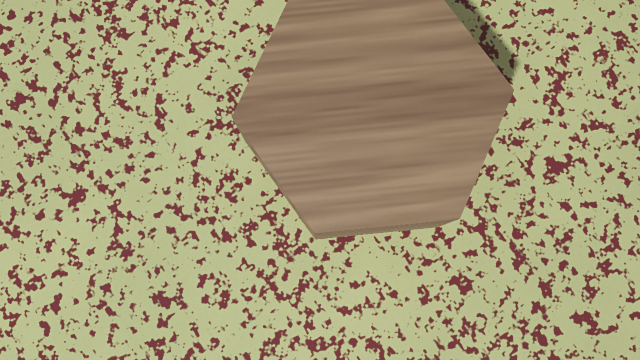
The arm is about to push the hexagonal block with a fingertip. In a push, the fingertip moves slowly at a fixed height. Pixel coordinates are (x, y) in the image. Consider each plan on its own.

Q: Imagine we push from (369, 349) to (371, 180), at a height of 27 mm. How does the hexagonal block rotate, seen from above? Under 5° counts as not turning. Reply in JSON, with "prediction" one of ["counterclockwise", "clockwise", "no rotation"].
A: {"prediction": "no rotation"}

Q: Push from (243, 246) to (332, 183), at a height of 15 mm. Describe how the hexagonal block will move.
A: It slides, and turns counterclockwise by about 15° (seen from above).

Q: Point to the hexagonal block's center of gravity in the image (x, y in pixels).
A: (368, 117)
